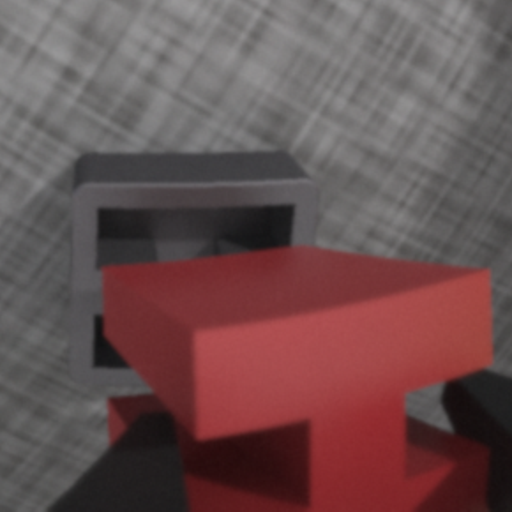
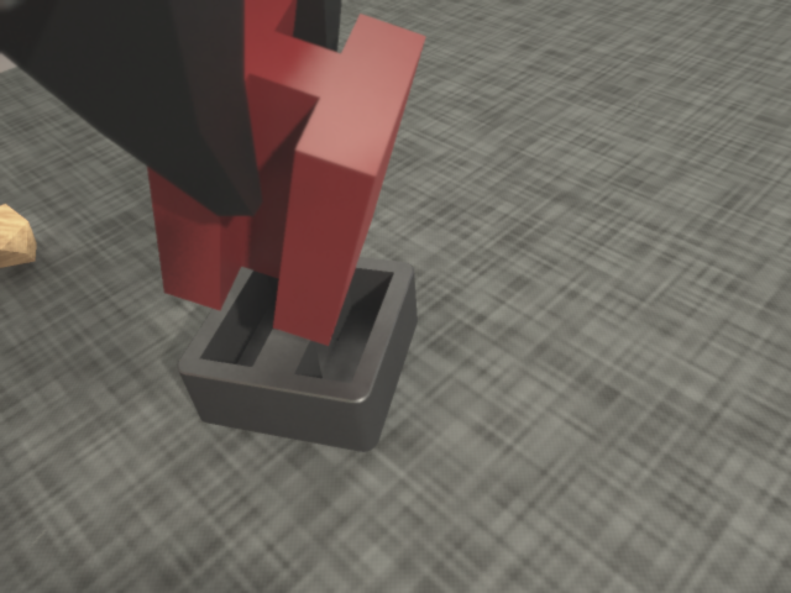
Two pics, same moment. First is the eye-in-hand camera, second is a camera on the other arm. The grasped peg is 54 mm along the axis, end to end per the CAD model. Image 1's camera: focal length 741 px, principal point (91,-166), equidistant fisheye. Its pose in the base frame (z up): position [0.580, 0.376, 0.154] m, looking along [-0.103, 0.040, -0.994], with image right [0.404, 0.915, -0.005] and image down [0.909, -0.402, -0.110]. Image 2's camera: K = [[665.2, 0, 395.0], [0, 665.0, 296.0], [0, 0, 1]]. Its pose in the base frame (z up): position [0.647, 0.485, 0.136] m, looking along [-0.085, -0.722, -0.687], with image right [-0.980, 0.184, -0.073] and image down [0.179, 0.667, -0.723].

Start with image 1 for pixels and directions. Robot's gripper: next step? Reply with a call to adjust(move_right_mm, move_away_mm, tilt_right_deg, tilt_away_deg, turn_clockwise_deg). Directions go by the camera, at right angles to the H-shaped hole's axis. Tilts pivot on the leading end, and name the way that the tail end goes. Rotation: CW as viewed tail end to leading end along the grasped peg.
adjust(-0.3, -2.8, -14, 17, 2)

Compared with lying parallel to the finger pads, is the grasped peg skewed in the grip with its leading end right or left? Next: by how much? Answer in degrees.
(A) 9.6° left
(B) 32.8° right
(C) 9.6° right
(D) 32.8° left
A
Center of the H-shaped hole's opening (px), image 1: (192,292)
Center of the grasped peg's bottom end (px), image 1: (210,354)
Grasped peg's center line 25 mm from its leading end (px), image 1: (263,391)
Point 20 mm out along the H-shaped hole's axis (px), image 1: (206,344)
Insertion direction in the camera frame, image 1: [0.01, 0.11, 0.99]
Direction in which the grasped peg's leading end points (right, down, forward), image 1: [-0.16, 0.43, 0.89]
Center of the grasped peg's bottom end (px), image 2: (275,254)
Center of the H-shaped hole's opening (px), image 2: (301,313)
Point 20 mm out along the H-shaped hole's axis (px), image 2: (287,252)
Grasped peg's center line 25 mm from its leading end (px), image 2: (283,182)
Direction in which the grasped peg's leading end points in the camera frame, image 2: [-0.21, 0.53, 0.82]
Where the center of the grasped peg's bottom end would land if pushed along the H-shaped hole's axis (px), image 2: (290,314)
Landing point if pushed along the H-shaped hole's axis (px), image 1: (196,303)

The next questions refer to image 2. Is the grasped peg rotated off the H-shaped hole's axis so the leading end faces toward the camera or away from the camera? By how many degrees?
Away, 17.8°

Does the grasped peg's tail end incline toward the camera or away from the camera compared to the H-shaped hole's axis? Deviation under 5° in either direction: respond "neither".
Toward

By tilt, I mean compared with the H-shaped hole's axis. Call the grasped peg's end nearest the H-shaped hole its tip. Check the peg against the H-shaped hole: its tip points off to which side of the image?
Left

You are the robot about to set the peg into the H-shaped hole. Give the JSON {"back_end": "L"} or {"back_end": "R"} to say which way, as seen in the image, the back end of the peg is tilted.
{"back_end": "R"}
